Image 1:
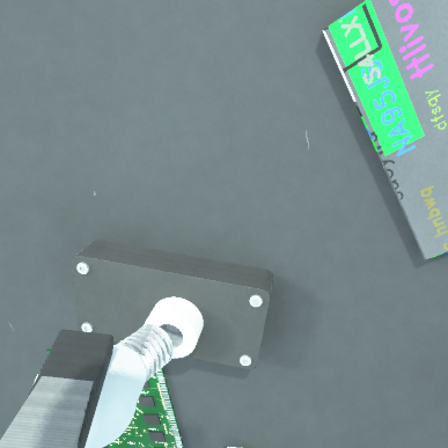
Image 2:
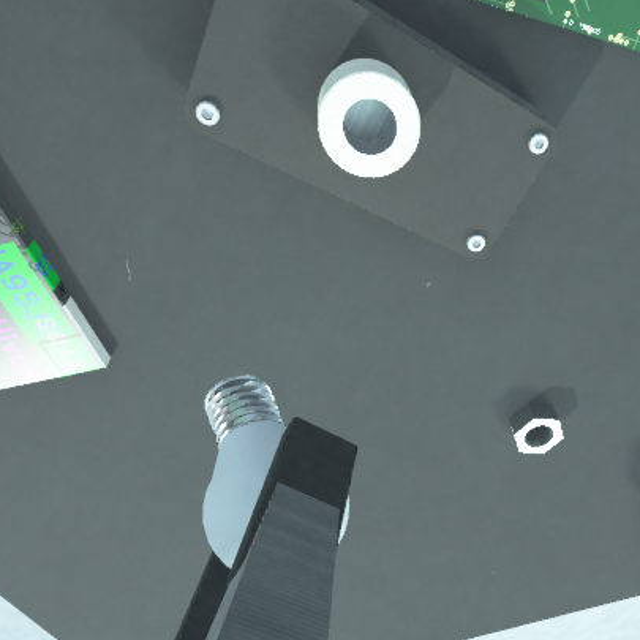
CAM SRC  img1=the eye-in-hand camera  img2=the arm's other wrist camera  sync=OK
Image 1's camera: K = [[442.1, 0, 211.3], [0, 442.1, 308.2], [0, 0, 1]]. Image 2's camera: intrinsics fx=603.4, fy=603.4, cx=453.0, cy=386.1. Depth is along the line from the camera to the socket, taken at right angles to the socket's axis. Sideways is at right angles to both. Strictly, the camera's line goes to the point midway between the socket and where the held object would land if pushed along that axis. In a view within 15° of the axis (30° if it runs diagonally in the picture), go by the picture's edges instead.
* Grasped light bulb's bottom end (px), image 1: (157, 342)
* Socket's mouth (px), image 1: (169, 336)
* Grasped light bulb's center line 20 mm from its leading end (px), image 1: (104, 383)
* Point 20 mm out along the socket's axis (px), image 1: (154, 365)
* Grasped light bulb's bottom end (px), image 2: (237, 396)
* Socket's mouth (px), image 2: (370, 127)
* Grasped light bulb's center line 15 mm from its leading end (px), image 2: (259, 457)
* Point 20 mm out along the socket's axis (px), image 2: (376, 157)
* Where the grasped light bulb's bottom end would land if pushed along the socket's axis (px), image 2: (259, 252)
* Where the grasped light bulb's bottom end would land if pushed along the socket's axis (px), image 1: (204, 254)
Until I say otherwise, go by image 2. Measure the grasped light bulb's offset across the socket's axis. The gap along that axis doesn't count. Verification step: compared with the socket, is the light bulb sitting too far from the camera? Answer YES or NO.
YES
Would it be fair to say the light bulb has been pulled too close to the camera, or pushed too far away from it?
pushed
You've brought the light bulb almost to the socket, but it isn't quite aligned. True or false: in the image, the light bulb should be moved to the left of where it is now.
False
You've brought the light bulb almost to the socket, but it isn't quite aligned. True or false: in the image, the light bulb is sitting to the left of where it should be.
True
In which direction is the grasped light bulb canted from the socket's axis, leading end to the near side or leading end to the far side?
Near side
